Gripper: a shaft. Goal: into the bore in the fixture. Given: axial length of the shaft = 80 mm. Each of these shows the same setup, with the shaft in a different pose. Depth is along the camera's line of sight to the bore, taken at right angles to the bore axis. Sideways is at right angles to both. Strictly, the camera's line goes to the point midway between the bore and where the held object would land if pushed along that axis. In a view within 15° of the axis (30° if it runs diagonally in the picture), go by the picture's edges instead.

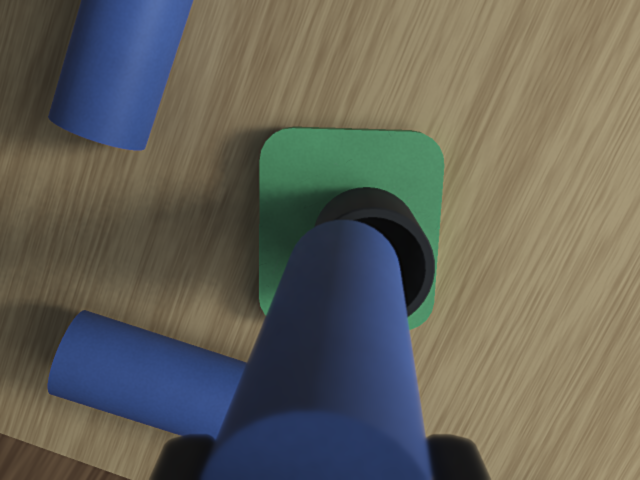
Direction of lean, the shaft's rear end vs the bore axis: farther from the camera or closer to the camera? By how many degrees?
farther, 2°

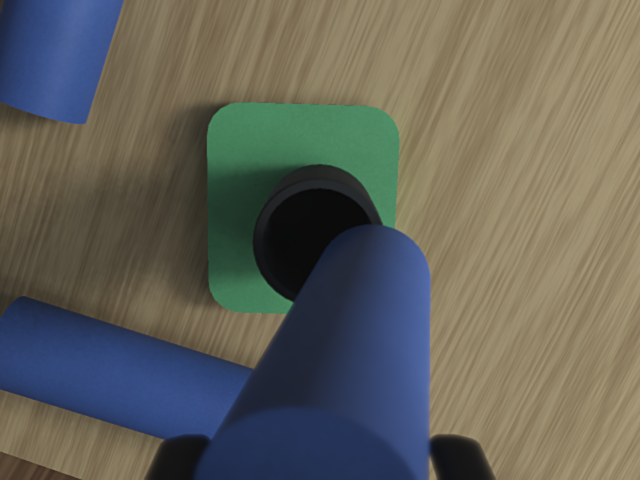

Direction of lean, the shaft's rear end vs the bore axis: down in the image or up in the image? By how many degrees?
down, 2°

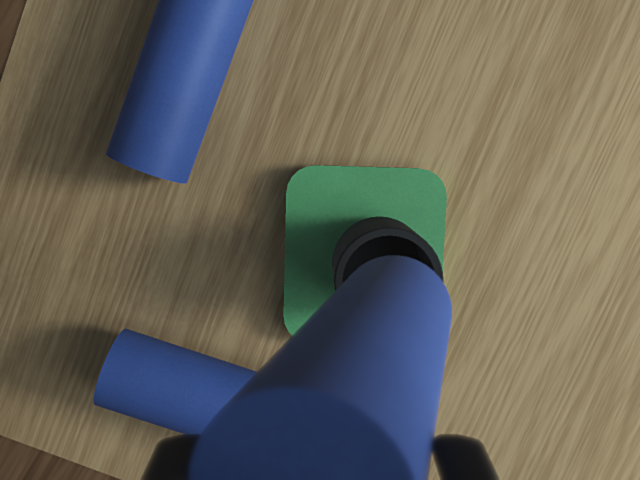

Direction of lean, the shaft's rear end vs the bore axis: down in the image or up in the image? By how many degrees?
down, 1°

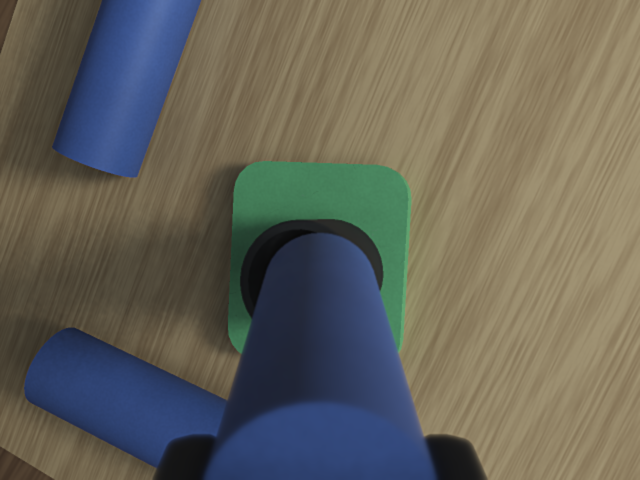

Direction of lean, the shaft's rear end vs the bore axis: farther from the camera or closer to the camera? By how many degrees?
closer, 10°

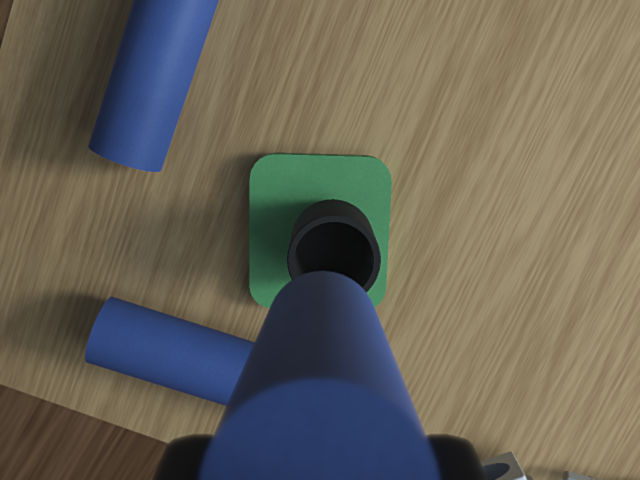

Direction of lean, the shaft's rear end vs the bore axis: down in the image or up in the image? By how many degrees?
up, 8°

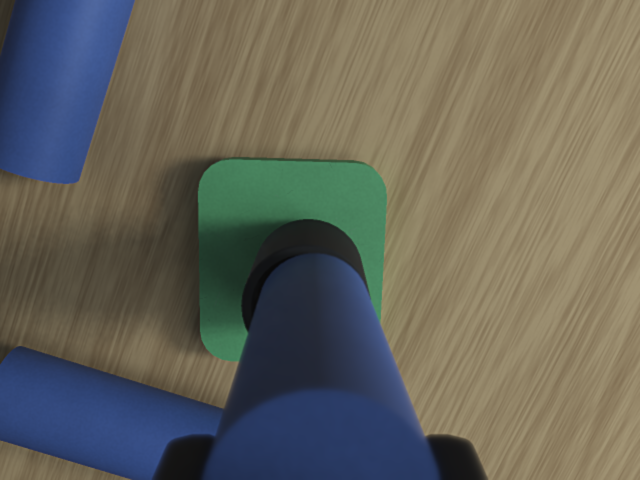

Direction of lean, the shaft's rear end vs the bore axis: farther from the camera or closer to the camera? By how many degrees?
closer, 4°
